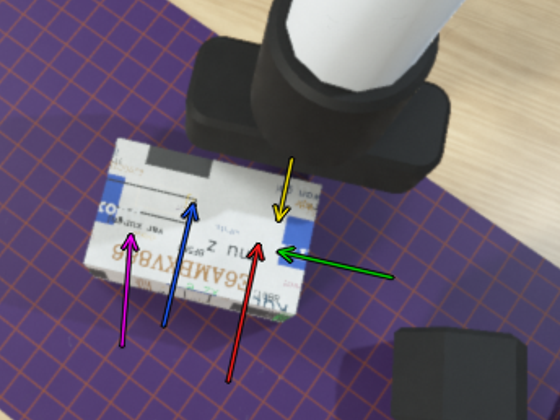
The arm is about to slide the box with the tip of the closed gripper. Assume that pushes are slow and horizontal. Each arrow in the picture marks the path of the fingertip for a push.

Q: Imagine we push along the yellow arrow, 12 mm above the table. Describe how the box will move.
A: It slides, and turns clockwise by about 10° (seen from above).
